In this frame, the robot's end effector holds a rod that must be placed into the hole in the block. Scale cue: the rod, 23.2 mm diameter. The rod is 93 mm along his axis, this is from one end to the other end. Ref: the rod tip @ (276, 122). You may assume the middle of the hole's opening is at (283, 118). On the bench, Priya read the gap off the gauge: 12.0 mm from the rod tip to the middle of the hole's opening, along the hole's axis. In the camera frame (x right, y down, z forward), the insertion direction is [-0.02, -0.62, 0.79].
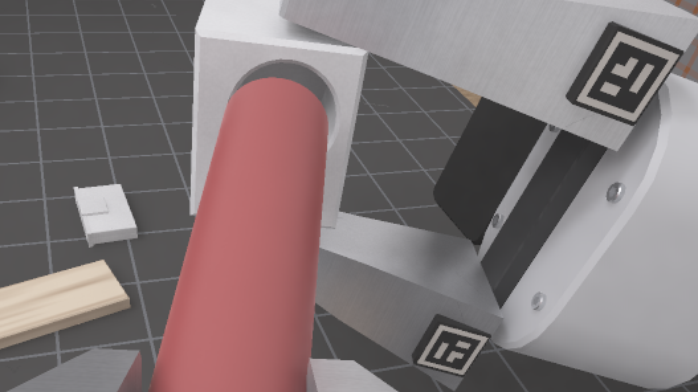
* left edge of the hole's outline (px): (230, 120)
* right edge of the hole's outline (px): (336, 117)
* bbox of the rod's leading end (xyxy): [234, 81, 319, 158]
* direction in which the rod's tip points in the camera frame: [0.09, -0.76, 0.65]
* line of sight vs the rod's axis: 33°
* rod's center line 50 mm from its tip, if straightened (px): (279, 237)
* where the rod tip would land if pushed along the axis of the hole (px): (276, 103)
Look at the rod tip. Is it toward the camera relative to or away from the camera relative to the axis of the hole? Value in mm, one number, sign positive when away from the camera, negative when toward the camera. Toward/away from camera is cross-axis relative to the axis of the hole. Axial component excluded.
-4
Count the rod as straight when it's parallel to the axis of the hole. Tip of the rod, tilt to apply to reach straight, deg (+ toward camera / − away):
-11°
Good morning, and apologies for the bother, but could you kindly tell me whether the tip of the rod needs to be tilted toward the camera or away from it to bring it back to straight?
Away
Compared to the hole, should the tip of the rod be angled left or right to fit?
Left.
